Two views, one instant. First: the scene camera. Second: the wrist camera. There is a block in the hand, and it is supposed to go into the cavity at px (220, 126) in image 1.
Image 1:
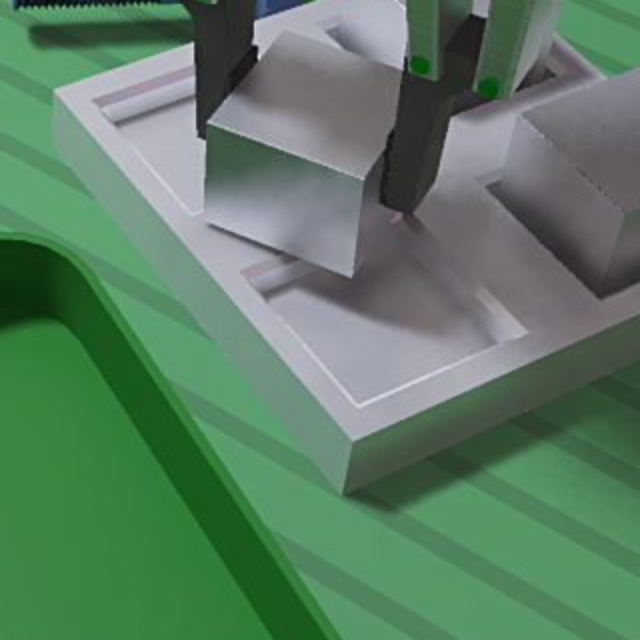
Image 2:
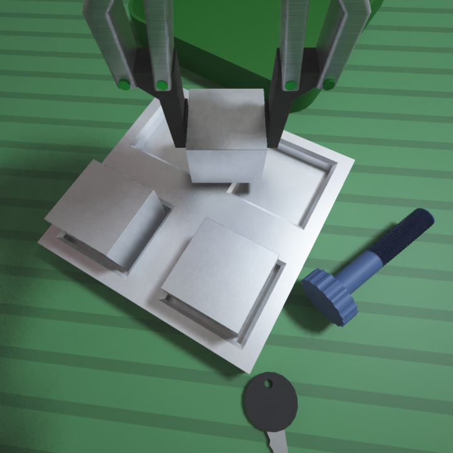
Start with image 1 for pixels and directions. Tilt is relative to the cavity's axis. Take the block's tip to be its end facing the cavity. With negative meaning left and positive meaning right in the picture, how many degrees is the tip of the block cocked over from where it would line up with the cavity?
3°
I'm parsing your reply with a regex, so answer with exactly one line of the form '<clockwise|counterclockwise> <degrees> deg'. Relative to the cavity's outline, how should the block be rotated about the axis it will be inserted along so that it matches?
clockwise 30 deg
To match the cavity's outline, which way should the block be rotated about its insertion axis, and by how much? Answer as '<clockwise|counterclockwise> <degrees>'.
clockwise 30
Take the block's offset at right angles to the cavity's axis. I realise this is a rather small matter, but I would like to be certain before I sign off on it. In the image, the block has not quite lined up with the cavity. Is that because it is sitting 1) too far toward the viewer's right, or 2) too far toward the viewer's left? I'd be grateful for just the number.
1
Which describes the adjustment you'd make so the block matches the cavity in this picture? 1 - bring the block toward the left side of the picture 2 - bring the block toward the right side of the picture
1
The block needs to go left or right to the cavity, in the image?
Left
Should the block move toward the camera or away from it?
away
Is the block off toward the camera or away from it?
toward
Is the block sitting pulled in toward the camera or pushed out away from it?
Pulled in toward the camera, 25.3 mm.
